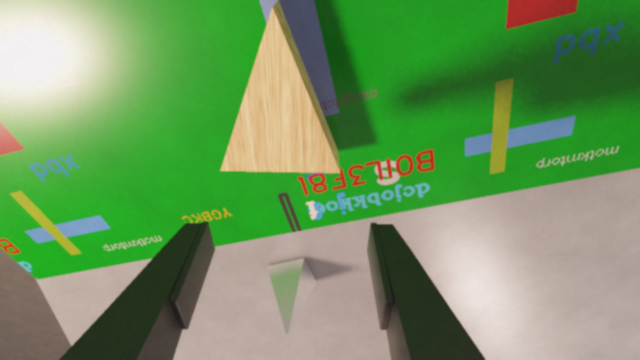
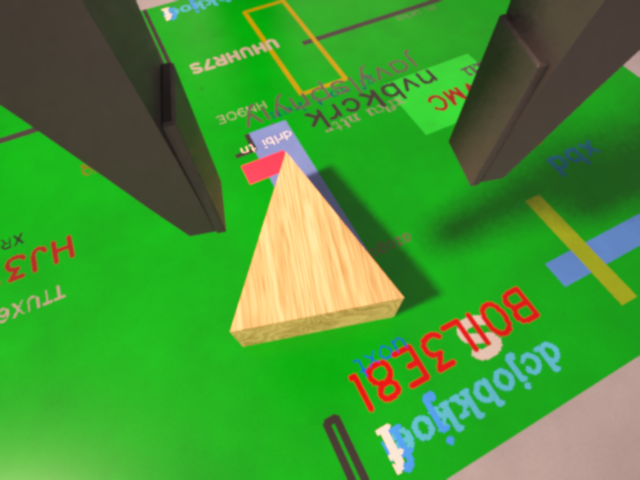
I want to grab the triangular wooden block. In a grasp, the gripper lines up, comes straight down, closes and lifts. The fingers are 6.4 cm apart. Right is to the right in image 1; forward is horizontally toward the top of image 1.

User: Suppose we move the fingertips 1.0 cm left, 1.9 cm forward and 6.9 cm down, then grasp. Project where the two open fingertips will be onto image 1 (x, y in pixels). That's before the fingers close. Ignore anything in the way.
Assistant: (220, 119) and (336, 120)

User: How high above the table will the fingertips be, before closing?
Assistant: 2.3 cm

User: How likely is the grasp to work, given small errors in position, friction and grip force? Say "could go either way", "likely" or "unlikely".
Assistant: likely
